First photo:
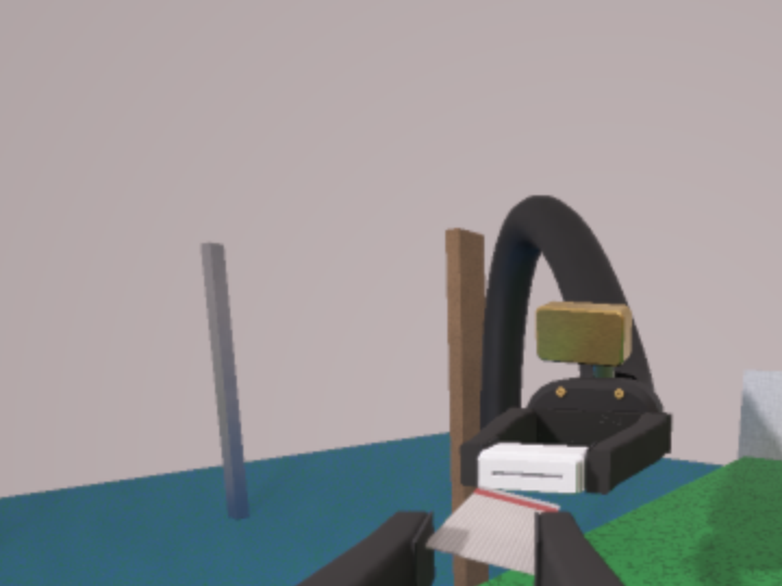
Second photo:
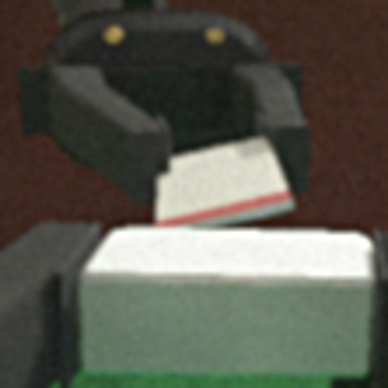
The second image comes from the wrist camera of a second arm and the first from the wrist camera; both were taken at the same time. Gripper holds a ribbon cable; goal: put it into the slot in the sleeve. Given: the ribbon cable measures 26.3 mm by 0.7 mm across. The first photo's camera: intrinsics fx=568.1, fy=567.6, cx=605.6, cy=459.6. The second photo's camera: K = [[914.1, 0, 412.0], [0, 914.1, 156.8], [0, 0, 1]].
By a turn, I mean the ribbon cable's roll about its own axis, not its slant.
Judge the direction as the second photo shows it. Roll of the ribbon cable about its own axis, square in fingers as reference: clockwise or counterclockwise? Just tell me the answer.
counterclockwise
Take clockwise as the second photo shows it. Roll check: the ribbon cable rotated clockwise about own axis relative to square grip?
no
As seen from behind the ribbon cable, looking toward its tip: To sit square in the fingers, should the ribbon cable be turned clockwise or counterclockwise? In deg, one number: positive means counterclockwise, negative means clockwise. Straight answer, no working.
13
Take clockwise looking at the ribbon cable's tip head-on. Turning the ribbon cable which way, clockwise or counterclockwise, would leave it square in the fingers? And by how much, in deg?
clockwise, 13 degrees
